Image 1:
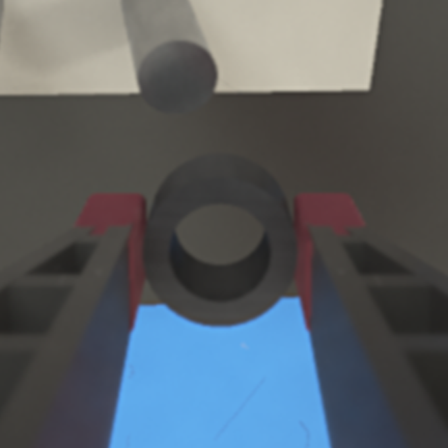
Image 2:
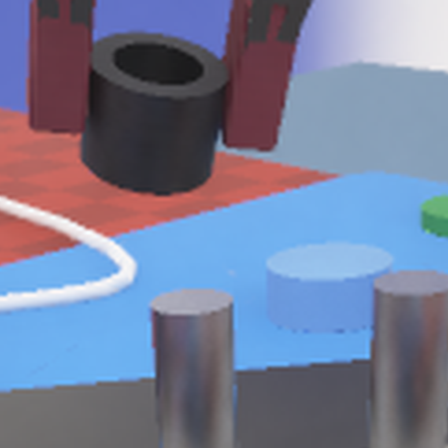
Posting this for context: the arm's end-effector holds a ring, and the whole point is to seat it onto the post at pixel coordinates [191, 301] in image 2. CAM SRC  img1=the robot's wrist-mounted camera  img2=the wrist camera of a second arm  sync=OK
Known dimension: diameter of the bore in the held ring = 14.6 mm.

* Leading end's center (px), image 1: [219, 220]
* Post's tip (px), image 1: [177, 78]
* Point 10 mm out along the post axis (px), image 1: [185, 103]
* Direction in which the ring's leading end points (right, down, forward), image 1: [0.00, -0.16, 0.99]
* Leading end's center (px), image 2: [146, 161]
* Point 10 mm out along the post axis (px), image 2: [188, 237]
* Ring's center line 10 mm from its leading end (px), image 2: [153, 100]
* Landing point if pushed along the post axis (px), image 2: [153, 274]
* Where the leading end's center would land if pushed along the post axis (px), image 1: [202, 164]
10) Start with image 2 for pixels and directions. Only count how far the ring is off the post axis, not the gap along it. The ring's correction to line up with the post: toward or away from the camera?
Toward
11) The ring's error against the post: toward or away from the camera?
Away
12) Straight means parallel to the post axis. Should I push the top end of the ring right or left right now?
Left
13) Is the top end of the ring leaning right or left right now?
Right
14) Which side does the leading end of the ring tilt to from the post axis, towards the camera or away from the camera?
Away
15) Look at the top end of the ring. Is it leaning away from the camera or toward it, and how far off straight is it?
Toward the camera, 15 degrees
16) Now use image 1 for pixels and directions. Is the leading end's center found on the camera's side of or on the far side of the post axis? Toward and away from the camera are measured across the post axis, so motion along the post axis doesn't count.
Far side
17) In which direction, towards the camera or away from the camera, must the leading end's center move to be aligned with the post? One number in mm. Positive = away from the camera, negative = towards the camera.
-17.6
